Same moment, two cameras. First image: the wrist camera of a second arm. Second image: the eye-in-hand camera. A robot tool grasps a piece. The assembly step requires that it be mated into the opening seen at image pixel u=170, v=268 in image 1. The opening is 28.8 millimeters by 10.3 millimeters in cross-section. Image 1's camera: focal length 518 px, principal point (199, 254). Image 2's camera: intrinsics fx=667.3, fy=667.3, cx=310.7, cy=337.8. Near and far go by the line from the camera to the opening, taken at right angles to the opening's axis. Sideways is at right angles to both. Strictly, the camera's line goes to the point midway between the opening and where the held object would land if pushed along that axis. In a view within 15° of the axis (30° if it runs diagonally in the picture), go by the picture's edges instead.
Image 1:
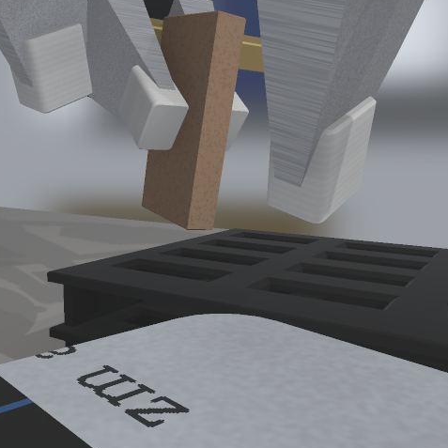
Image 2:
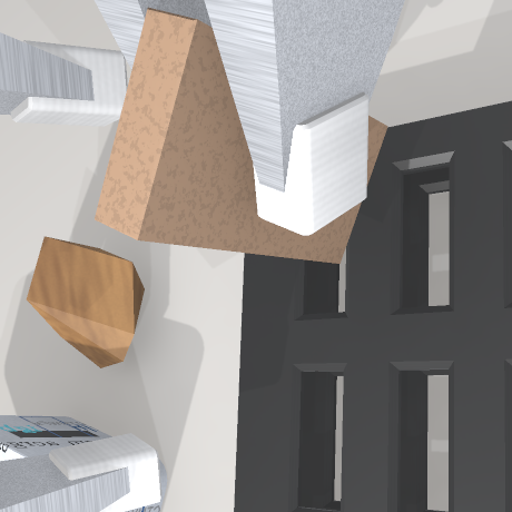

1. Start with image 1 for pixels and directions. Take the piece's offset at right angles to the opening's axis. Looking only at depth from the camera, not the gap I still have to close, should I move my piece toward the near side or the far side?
Toward the near side.
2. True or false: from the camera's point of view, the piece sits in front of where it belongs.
False
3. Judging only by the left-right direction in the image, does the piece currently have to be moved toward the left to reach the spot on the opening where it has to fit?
Yes
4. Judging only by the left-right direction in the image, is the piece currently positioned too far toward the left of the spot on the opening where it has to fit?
No
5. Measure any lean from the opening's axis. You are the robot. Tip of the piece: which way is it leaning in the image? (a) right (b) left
b
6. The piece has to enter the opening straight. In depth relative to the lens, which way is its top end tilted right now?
Toward the lens
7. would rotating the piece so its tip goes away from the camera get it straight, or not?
no
